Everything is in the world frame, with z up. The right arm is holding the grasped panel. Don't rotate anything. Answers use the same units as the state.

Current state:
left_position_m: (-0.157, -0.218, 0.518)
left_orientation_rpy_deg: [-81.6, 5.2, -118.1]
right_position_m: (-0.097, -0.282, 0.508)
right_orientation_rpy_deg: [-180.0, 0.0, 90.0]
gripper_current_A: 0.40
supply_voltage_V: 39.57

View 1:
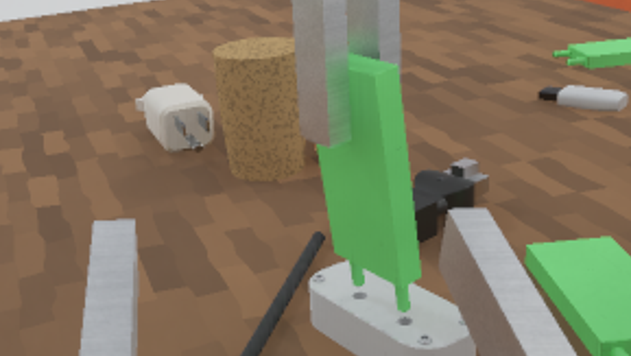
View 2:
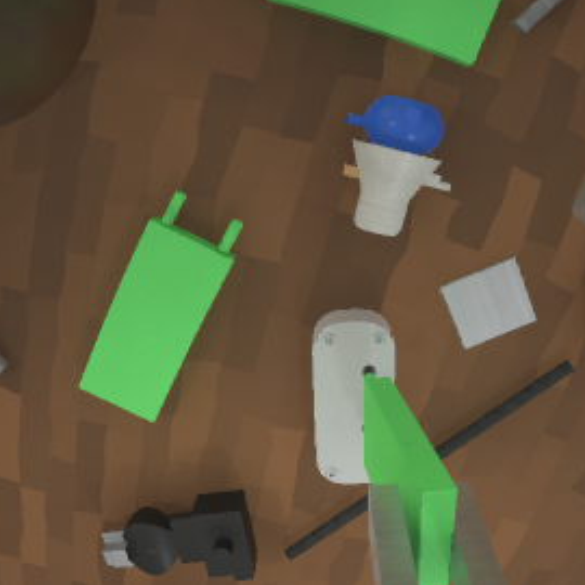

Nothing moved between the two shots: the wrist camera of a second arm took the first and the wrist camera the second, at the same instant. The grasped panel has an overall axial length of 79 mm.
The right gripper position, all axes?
(-0.097, -0.282, 0.508)
